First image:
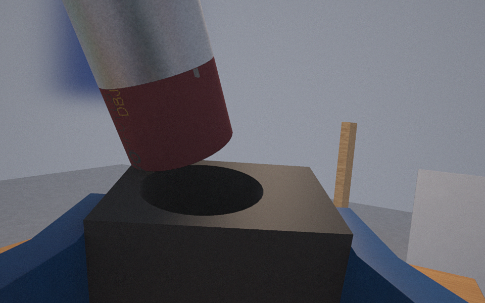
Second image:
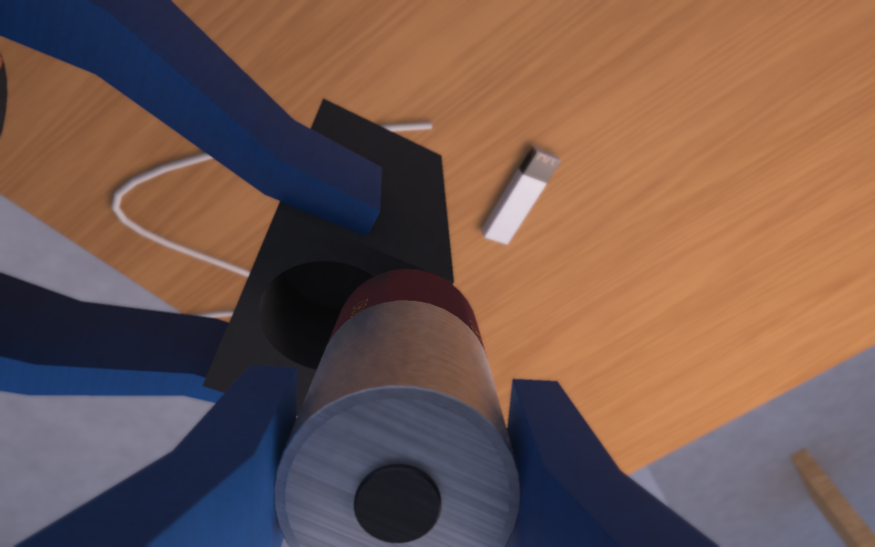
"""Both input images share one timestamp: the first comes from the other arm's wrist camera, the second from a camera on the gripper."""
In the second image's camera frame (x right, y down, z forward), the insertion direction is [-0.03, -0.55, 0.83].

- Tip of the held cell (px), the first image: (182,144)
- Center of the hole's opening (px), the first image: (202,185)
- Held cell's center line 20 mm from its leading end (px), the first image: (161,83)
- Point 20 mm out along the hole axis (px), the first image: (205,113)
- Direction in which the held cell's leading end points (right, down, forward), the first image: [0.21, 0.87, 0.44]
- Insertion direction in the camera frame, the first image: [-0.08, 0.95, 0.30]
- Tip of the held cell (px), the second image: (407,337)
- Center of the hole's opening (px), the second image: (329,319)
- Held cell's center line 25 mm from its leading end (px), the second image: (404,383)
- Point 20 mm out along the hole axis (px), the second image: (318,378)
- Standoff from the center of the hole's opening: 6.4 mm
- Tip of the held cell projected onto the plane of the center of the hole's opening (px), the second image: (407,320)
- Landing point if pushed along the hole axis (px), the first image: (181,163)
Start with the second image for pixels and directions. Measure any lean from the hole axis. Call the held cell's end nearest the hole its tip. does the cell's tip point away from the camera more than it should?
yes
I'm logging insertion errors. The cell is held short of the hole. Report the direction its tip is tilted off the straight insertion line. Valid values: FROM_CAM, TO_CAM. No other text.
FROM_CAM
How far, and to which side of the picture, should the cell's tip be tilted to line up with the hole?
3° to the left
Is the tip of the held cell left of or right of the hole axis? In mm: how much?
18.5 mm right
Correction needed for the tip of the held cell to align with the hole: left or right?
Left
